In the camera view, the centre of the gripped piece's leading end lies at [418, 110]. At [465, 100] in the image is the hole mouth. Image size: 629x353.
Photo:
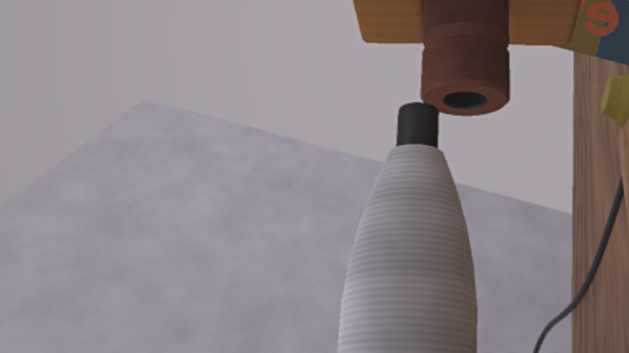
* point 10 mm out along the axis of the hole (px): [464, 186]
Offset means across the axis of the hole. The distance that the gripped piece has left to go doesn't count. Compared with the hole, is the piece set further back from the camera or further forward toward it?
Further forward
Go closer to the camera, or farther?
Farther.
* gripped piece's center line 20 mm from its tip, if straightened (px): [409, 322]
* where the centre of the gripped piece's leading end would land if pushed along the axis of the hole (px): [420, 68]
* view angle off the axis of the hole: 67°
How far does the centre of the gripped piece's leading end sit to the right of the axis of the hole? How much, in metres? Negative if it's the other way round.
-0.0049
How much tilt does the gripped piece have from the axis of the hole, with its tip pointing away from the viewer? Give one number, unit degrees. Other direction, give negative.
2
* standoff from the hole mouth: 0.0046 m
